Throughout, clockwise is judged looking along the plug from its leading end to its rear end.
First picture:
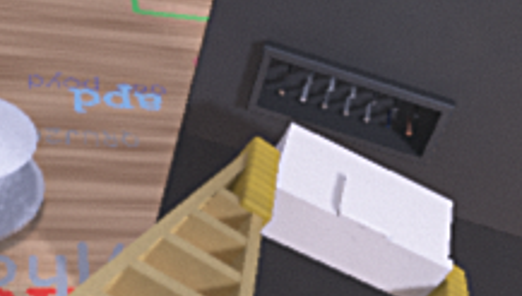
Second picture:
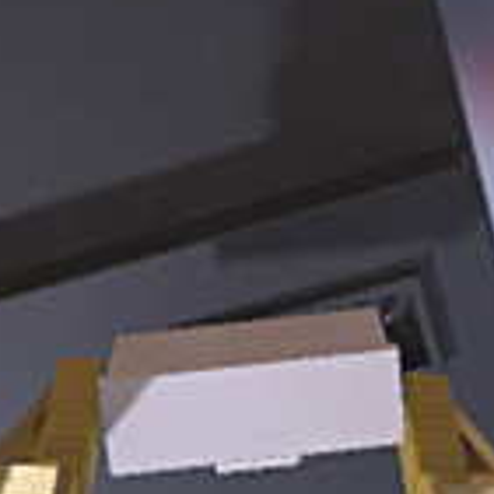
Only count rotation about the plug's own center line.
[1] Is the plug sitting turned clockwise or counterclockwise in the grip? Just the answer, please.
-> Clockwise
